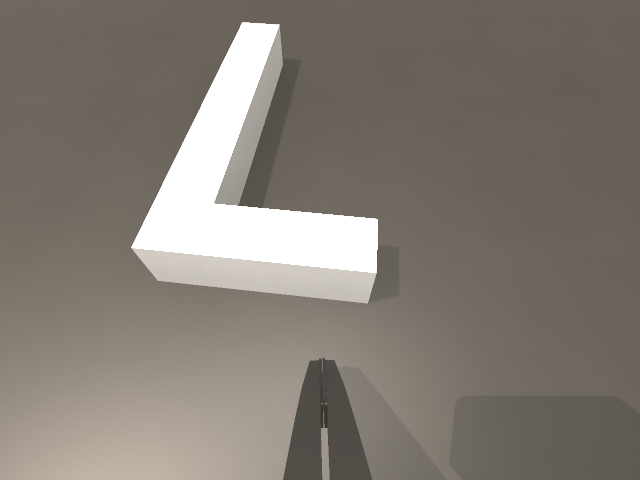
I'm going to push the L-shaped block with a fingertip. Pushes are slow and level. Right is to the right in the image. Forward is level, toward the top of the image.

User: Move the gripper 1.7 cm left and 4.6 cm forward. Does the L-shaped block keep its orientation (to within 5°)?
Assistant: Yes

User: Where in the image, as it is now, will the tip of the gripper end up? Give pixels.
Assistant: (277, 245)

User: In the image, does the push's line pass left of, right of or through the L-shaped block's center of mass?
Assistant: Through it
